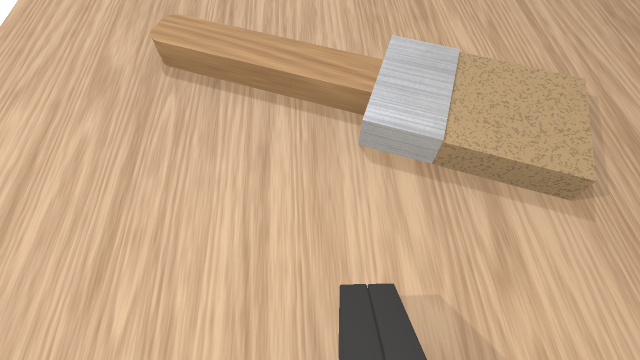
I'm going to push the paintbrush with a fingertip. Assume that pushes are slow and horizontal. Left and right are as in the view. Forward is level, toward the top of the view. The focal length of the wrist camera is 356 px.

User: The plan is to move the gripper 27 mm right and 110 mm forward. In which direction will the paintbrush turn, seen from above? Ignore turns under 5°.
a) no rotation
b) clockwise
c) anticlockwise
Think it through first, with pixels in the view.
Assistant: The push goes from [365, 317] to [412, 36].
In the view, it goes mostly up.
The center of mass is at [389, 90]. Projected to the push's height, it's at [390, 86].
The push's line passes right of the center of mass.
Pushing up, right of the center of mass, turns it counterclockwise.
Answer: c

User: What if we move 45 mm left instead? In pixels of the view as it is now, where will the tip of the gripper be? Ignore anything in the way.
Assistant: [178, 316]
